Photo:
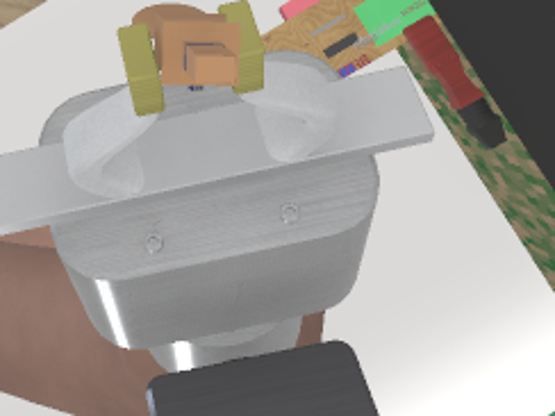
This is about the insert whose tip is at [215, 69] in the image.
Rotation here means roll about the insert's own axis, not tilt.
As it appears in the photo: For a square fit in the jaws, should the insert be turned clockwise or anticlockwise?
anticlockwise
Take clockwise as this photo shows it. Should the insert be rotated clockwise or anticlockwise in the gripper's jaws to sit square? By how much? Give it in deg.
anticlockwise, 14°
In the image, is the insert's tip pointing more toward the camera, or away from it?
toward
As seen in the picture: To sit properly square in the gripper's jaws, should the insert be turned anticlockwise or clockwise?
anticlockwise
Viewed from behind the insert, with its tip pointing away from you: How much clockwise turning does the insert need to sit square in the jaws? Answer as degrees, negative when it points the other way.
14
